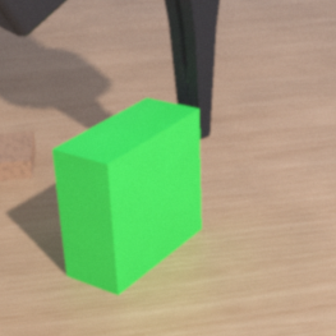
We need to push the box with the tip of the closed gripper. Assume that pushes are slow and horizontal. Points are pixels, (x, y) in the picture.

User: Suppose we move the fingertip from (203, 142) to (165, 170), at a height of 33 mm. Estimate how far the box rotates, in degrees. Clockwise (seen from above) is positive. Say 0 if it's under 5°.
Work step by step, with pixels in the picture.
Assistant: In the picture, it goes mostly left.
The center of mass is at (133, 192).
The push's line passes through the center of mass.
Pushing left, through the center of mass, slides it with almost no turn.
Answer: 0
